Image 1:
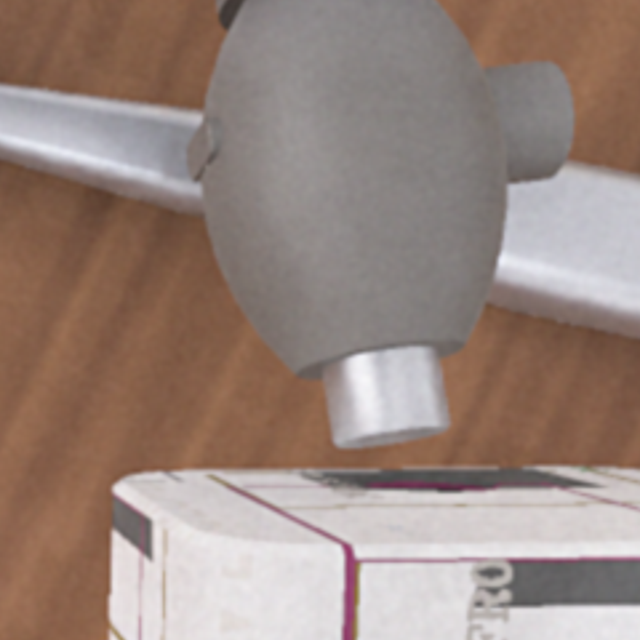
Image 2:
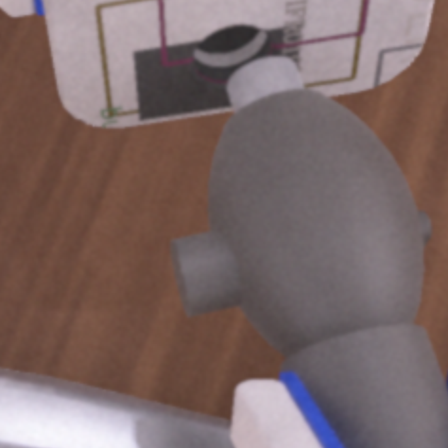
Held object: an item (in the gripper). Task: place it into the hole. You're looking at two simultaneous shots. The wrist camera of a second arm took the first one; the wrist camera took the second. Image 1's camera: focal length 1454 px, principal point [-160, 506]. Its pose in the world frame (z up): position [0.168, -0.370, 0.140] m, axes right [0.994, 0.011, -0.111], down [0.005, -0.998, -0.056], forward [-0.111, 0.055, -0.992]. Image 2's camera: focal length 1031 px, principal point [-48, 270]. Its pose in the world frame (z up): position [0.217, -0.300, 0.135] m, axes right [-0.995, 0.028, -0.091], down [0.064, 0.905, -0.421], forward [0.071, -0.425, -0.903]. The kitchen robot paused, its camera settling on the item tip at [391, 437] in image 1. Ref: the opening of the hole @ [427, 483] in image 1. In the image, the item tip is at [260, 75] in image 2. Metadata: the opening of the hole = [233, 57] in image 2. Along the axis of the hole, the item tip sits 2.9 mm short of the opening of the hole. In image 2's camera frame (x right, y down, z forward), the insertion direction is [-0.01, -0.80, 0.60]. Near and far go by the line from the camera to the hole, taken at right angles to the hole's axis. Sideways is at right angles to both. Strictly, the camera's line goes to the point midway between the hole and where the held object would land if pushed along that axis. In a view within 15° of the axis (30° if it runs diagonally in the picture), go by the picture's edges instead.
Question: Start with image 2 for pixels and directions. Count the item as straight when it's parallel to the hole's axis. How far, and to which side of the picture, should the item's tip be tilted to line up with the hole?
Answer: 3° to the right
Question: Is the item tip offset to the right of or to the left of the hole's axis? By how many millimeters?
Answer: Right, 2.1 mm
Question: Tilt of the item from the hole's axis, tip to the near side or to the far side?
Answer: Near side
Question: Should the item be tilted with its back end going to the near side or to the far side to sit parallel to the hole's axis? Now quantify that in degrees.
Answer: Near side, 16 degrees
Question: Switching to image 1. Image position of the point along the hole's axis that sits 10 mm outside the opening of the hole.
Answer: [434, 322]
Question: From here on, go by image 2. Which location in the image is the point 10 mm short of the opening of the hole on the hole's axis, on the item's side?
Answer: [250, 128]
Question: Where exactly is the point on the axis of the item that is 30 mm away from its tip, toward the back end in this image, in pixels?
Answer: [354, 357]
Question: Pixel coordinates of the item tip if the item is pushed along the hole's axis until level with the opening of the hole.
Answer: [255, 56]
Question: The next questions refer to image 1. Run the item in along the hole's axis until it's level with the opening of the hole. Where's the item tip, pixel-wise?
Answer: [389, 483]
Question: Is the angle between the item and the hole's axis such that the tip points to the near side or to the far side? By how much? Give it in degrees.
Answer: Near side, 12 degrees
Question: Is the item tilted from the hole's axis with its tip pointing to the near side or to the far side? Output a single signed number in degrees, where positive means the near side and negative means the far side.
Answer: +12
